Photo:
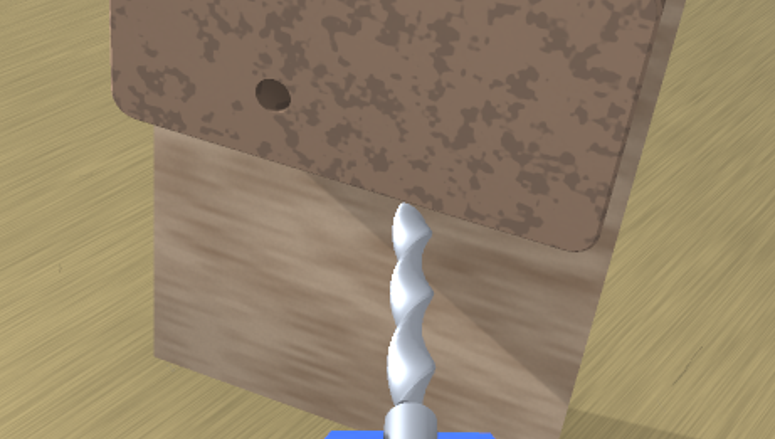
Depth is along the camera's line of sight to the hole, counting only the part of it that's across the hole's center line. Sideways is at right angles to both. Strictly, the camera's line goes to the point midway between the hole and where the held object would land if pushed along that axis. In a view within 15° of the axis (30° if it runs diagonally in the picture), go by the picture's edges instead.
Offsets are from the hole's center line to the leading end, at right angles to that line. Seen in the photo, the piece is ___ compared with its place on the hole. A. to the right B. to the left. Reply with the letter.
A
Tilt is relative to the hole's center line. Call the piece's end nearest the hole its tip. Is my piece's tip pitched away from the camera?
Yes.
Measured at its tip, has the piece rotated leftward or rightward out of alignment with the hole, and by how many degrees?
Leftward, 12°
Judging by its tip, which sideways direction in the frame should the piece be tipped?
Right
